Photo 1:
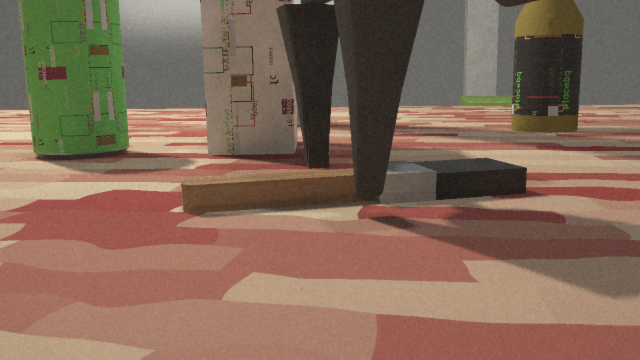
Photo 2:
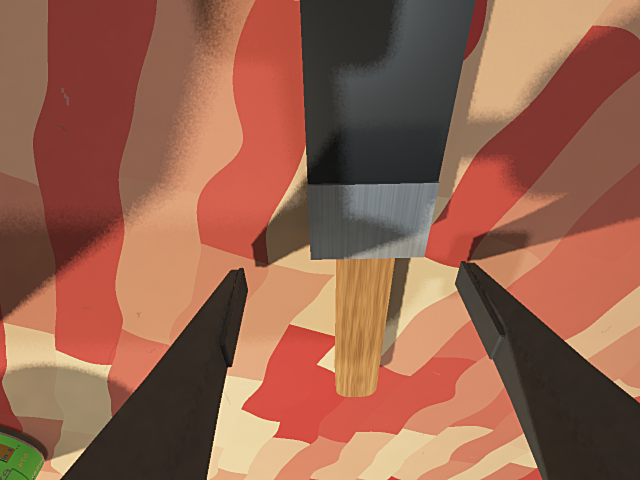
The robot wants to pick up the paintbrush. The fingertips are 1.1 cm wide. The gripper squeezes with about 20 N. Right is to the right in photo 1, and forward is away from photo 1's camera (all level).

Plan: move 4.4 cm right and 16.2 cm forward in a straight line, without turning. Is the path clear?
No
